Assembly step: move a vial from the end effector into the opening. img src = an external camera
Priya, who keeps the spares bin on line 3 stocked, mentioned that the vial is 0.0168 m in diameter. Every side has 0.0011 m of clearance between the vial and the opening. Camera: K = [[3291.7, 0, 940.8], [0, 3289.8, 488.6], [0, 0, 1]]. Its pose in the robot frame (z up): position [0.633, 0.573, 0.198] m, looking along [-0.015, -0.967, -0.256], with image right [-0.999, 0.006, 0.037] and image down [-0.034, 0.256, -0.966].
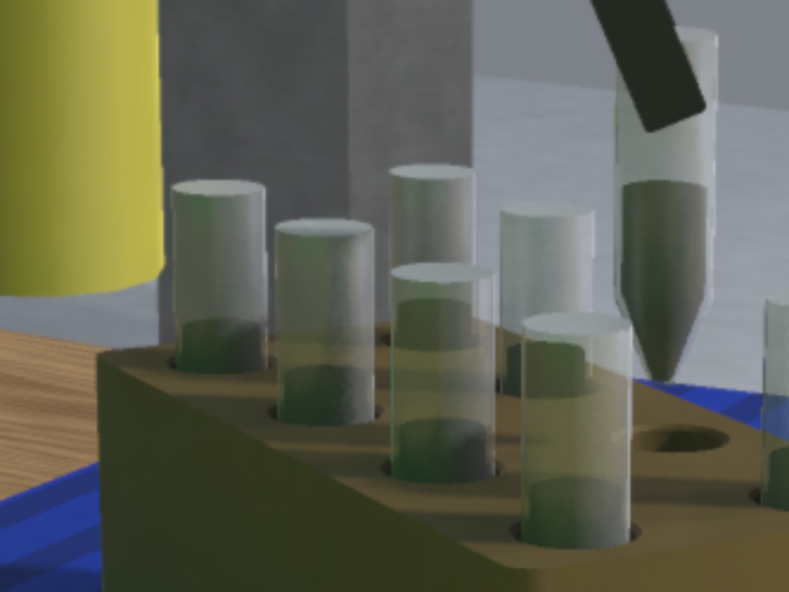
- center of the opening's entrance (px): (670, 438)
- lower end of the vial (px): (661, 382)
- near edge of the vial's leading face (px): (661, 386)
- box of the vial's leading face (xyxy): [649, 379, 674, 386]
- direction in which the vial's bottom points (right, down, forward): [-0.04, 0.96, 0.29]
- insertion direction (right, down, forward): [-0.04, 0.97, 0.26]
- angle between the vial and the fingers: 23°
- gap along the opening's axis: 11.2 mm
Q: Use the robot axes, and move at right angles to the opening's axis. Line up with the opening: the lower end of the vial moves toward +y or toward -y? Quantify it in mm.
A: -y, 6.1 mm
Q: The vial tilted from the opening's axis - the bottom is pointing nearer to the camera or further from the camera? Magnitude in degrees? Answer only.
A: further, 2°
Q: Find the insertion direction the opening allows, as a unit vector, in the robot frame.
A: [0.00, 0.00, -1.00]
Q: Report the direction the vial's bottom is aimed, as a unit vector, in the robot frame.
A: [0.00, -0.04, -1.00]
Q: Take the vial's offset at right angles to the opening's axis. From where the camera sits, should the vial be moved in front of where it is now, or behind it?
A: behind
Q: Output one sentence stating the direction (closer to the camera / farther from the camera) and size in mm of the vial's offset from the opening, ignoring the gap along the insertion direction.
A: The vial is 6.0 mm closer to the camera.
